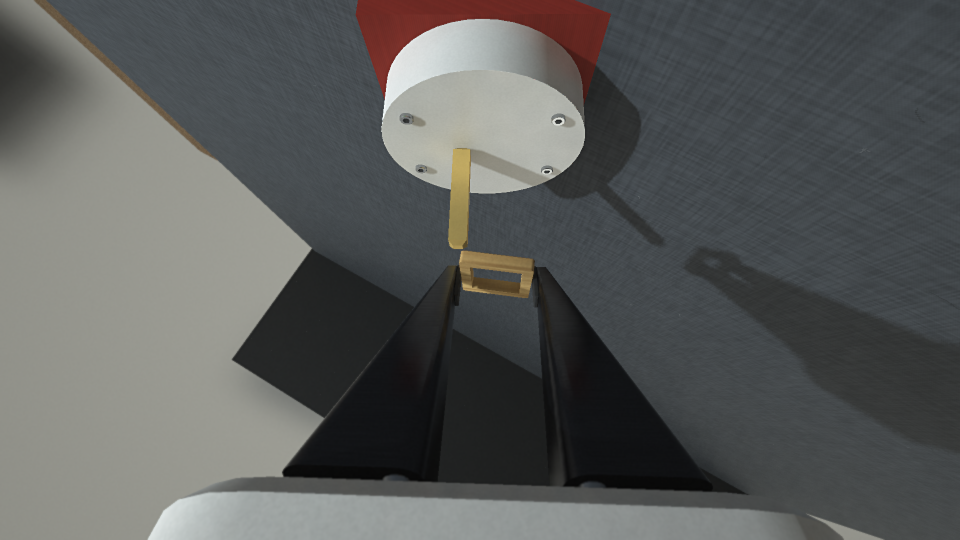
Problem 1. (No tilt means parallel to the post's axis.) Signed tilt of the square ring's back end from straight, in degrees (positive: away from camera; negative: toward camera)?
-6°
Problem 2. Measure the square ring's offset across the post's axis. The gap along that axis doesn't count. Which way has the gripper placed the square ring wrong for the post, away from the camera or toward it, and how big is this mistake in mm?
Toward the camera, 9.1 mm.
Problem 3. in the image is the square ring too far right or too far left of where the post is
too far right
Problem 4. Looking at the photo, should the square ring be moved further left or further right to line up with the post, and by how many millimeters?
Further left, 14.8 mm
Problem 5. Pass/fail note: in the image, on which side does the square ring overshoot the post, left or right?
Right
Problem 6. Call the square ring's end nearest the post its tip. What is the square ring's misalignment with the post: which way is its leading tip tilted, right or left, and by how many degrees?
Right, 7 degrees
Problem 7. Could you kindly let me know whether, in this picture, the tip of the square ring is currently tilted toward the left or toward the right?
The tip is tilted toward the right.
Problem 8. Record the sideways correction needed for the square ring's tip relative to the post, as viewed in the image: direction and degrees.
Left, 7°
